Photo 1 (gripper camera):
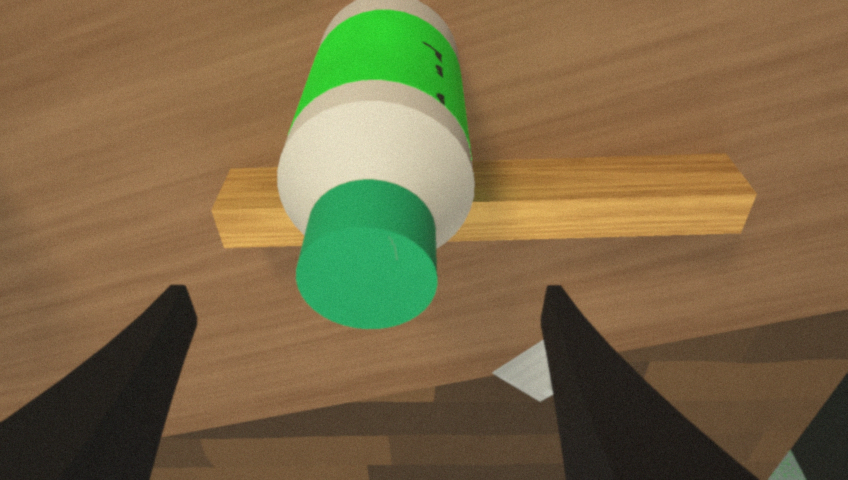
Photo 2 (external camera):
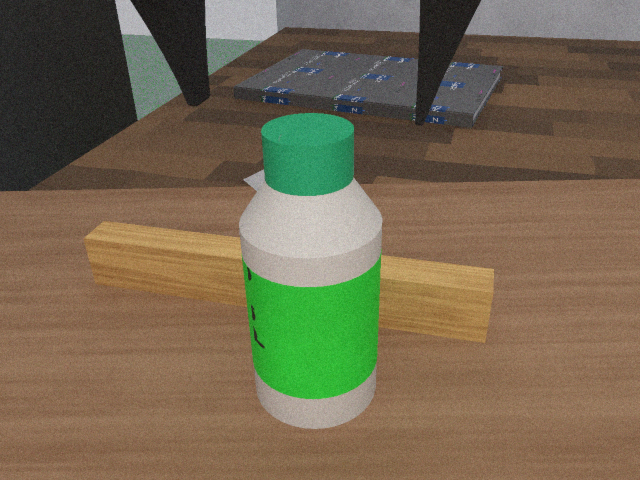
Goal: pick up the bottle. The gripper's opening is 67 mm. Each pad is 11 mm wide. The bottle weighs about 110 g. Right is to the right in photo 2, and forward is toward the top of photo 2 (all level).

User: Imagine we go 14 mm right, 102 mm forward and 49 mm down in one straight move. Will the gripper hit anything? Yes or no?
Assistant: No
